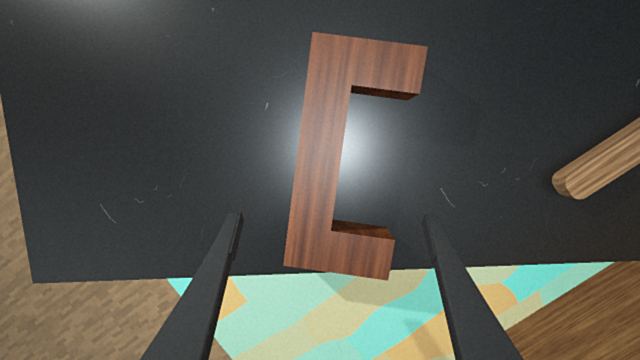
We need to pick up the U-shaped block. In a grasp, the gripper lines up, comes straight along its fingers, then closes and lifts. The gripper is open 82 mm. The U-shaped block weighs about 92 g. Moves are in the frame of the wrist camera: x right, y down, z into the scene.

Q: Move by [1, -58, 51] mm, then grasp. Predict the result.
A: It's held firmly, and lifts cleanly.

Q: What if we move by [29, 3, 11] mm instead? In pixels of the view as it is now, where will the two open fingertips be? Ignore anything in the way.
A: [306, 219] and [475, 221]

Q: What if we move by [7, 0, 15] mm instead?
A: [263, 212] and [427, 214]

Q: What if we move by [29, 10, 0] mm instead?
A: [306, 237] and [488, 240]

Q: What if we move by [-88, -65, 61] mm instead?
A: [130, 104] and [255, 104]
